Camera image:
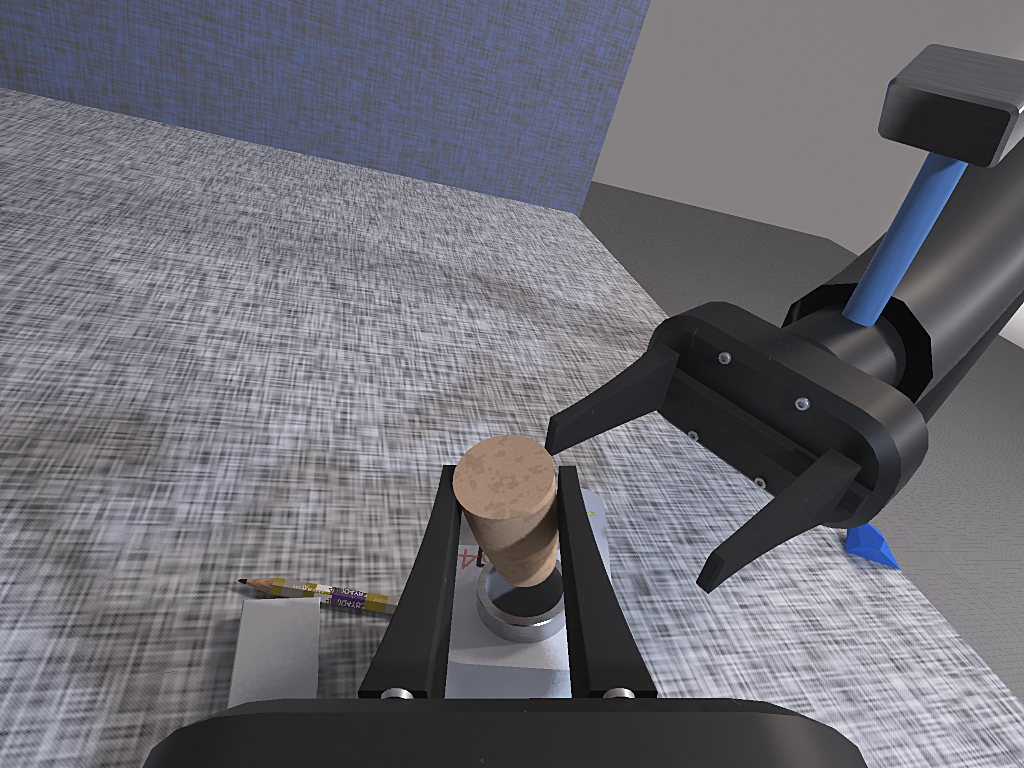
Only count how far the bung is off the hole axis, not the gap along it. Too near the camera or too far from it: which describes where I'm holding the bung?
Too near the camera.

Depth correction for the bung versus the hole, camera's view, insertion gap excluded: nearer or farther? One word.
farther

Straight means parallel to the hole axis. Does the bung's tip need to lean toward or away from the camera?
It needs to lean toward the camera.

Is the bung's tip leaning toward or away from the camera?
It's leaning away from the camera.

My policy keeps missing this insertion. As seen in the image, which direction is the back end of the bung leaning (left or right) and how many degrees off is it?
Left, 8 degrees
